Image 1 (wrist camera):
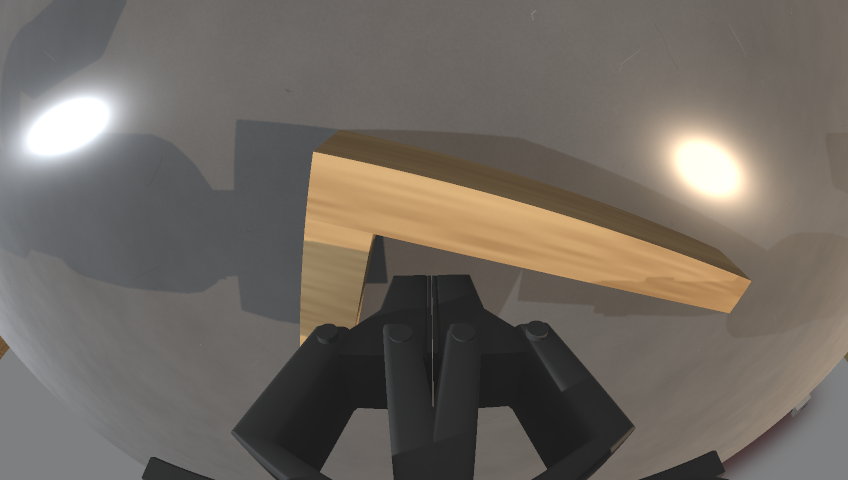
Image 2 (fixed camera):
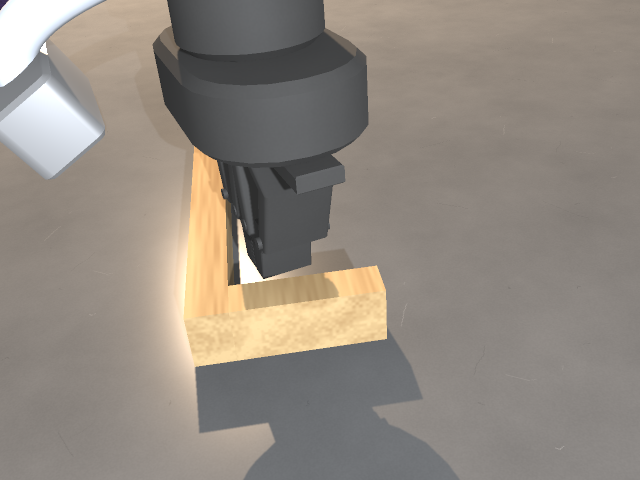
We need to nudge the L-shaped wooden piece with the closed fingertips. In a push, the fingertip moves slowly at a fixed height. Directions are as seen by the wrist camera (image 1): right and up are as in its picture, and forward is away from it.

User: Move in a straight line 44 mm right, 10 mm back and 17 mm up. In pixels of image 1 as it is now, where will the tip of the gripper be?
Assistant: [599, 243]

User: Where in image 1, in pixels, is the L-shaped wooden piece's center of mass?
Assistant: [525, 253]

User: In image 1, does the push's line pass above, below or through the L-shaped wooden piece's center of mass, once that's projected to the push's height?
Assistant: Through it

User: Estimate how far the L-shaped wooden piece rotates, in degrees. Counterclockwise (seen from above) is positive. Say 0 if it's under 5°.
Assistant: 0
